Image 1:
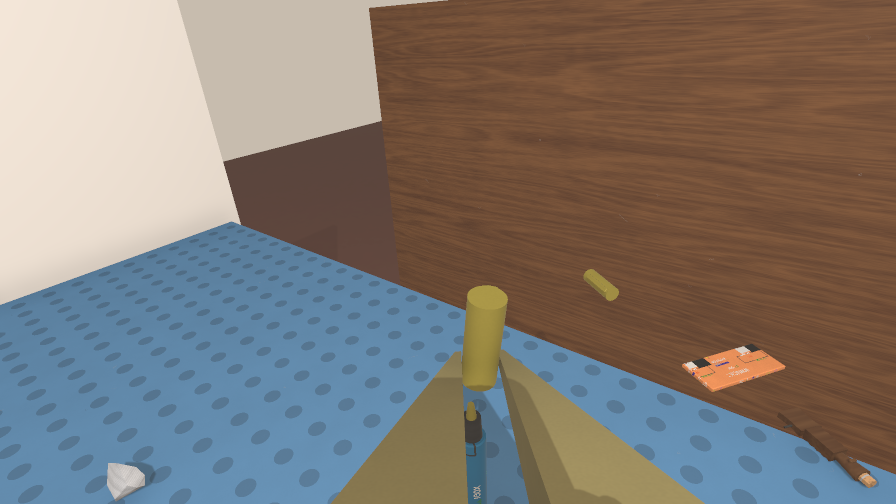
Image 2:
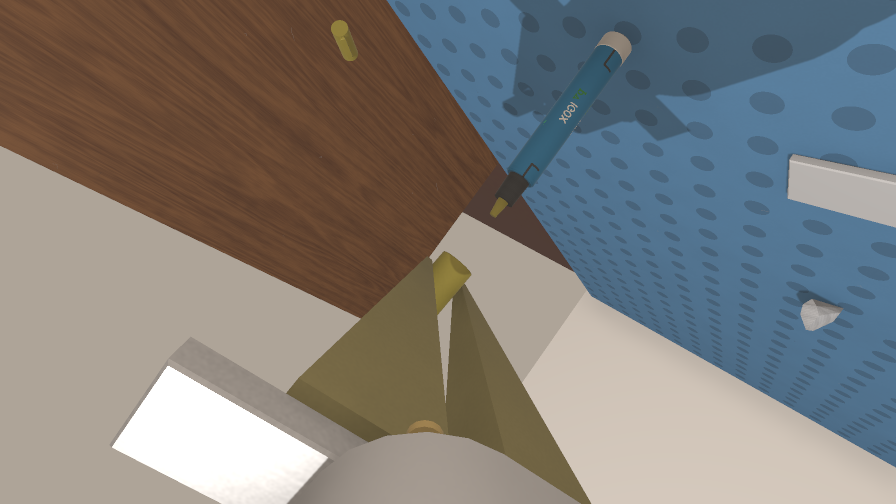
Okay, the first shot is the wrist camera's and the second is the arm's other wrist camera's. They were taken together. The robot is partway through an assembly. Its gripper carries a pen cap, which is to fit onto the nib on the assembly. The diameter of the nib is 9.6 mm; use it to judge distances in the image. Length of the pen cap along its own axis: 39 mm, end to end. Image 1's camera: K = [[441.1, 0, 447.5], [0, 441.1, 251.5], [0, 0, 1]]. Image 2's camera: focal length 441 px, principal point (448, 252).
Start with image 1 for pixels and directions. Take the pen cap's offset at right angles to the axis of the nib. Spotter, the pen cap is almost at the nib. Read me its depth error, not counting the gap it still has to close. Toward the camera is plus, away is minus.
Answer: +10.7 mm

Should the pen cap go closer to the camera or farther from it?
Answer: Farther

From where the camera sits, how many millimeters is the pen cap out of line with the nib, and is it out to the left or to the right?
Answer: 3.4 mm, to the right

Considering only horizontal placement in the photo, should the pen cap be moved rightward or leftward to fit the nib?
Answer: It should be moved leftward.

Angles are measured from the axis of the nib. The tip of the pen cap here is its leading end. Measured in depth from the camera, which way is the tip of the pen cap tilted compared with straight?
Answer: Away from the camera

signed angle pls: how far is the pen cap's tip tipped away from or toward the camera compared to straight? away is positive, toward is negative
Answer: +3.0°

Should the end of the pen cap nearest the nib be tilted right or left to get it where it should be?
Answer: right

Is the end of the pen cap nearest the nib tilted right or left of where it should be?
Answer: left
